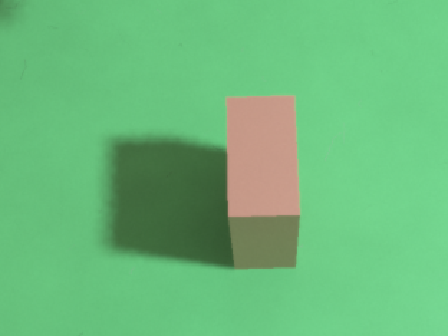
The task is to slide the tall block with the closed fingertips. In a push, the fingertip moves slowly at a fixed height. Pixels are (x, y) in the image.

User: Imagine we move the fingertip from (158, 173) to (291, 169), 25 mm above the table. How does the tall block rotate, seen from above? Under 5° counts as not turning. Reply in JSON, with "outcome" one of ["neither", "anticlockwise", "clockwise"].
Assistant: {"outcome": "clockwise"}

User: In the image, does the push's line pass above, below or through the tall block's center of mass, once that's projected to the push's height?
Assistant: Above it

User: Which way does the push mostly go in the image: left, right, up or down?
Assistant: right
